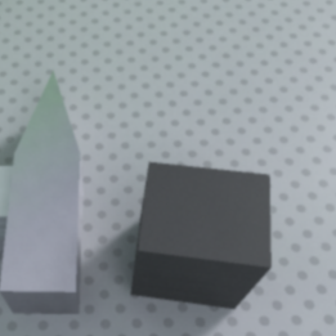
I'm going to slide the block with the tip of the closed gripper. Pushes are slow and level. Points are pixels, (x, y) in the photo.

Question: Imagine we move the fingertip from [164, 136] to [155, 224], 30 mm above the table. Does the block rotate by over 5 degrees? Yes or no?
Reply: Yes
